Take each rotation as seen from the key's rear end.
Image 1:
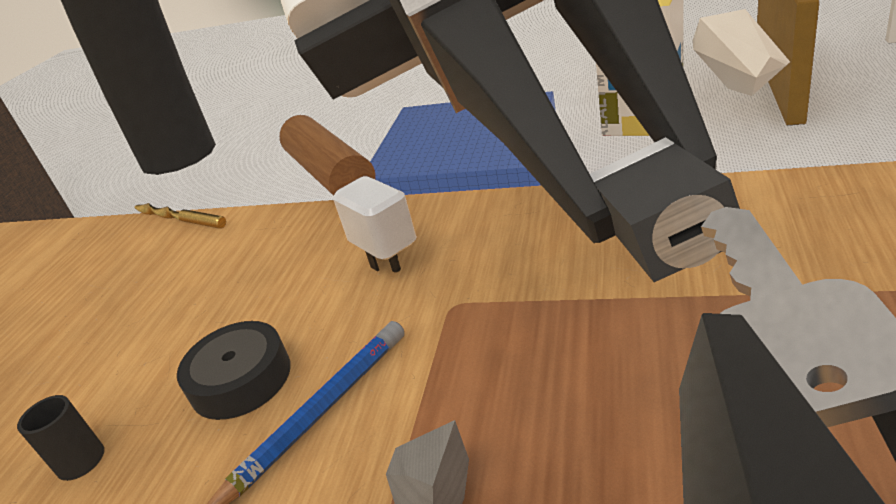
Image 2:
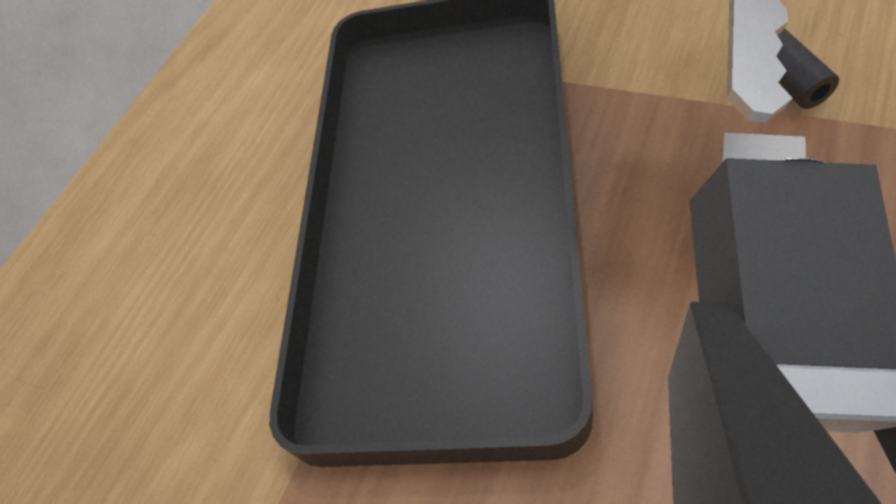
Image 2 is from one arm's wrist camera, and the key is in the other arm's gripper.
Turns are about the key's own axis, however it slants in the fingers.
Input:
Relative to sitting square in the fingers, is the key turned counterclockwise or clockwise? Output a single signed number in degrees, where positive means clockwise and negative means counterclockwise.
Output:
-27
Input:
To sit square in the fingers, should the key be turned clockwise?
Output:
Yes
